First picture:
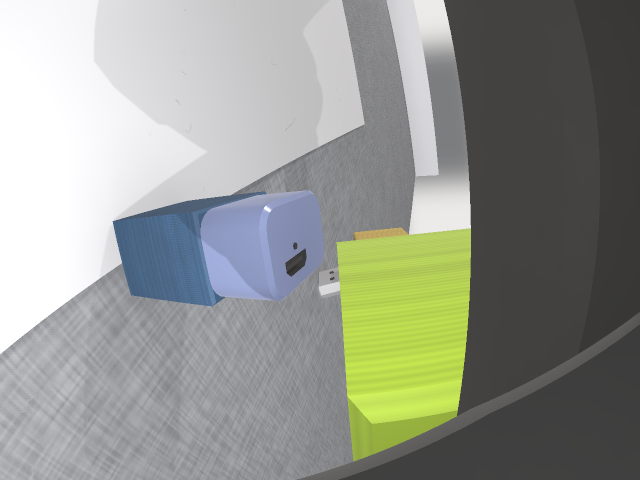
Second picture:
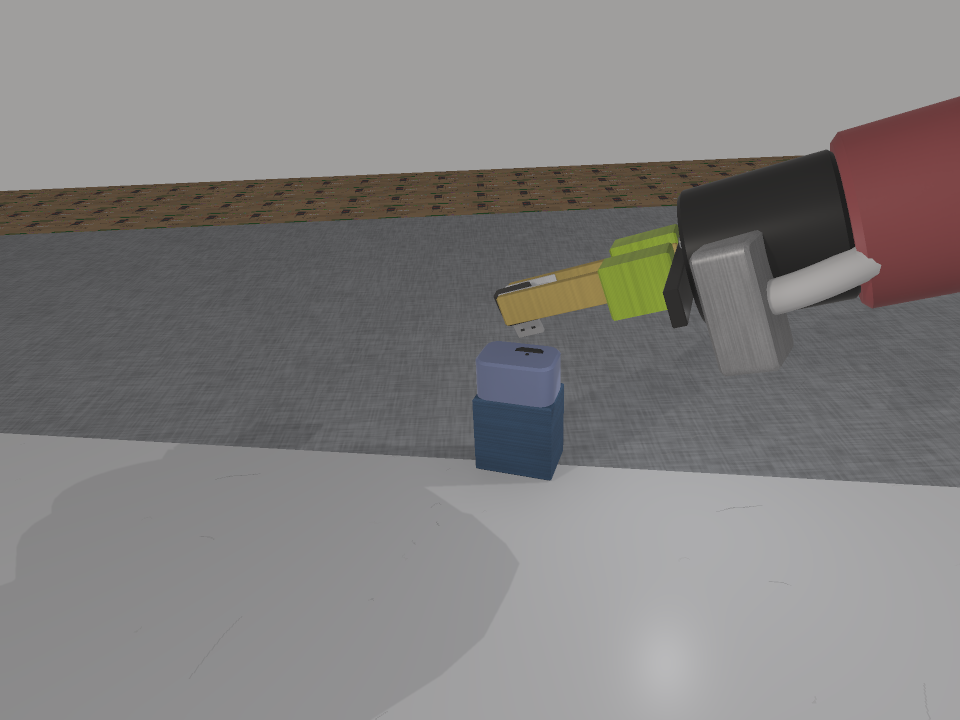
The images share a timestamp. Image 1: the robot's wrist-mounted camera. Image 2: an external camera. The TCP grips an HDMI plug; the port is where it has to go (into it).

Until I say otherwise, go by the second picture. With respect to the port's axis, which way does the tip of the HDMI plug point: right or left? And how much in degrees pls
23° right
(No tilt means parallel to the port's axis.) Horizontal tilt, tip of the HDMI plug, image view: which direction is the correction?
Left
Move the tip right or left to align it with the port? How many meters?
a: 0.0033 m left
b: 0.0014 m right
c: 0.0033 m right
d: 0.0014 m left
d
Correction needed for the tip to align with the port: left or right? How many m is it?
0.0014 m left
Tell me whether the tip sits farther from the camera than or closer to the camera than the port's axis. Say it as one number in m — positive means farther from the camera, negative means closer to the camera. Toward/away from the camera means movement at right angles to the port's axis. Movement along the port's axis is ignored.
0.0074
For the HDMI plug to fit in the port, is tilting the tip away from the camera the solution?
No
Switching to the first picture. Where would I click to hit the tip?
[320, 286]
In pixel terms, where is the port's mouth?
[297, 263]
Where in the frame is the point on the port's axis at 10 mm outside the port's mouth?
[328, 263]
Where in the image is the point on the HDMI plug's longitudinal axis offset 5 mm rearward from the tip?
[336, 281]
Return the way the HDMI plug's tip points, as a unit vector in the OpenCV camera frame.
[-0.96, 0.26, 0.06]
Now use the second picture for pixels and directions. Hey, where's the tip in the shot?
[532, 333]
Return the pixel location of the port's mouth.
[529, 350]
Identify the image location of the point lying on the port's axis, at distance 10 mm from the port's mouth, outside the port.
[529, 332]
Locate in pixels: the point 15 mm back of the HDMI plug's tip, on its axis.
[520, 309]
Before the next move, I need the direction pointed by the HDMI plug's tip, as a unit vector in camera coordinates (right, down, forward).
[0.42, 0.79, 0.44]
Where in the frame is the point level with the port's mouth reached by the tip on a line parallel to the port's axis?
[532, 343]
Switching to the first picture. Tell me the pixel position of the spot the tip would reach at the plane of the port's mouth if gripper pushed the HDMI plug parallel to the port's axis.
[301, 285]
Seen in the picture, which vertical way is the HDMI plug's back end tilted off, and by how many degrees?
Up, 16°
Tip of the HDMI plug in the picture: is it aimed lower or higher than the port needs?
lower
